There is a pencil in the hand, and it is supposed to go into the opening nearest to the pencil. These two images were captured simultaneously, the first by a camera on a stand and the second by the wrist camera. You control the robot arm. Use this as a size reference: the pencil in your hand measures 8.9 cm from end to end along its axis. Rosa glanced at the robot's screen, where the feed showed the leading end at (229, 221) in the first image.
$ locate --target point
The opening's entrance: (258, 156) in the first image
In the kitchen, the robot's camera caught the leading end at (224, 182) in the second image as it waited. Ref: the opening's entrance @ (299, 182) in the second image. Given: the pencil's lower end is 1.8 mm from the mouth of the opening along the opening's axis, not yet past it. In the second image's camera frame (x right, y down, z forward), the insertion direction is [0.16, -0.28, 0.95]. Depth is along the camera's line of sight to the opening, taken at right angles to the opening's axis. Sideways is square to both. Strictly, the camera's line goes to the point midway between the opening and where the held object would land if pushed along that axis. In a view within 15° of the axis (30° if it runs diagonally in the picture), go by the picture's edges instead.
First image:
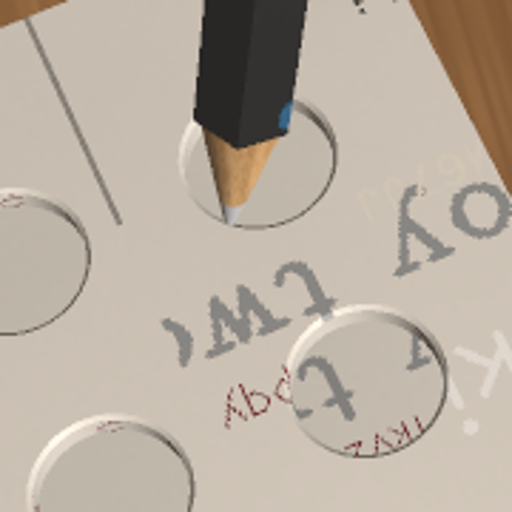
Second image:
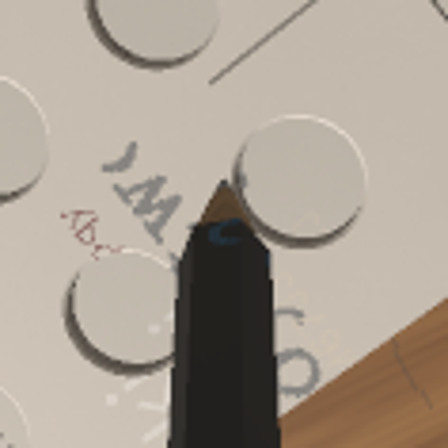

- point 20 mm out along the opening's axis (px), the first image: (230, 39)
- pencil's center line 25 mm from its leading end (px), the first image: (251, 40)
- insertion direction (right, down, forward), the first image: [0.00, 0.37, 0.93]
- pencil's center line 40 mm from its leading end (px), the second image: (223, 392)
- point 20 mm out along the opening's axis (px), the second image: (268, 244)
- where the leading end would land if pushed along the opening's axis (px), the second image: (227, 178)
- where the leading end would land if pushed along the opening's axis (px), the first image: (232, 230)
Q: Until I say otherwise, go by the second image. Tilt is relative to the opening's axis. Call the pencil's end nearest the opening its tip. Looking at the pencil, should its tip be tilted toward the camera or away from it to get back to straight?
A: away
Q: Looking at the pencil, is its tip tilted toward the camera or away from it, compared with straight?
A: toward
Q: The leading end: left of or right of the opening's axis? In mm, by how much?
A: left, 6.1 mm
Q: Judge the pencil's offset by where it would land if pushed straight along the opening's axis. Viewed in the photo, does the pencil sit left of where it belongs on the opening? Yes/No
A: Yes
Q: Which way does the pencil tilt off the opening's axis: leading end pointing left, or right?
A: left
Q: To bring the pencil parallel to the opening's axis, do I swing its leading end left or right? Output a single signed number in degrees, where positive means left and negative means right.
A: -12.0
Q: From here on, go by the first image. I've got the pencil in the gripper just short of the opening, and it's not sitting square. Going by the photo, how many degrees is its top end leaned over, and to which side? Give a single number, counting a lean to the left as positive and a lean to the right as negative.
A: -11.3°
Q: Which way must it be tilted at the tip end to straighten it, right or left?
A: right
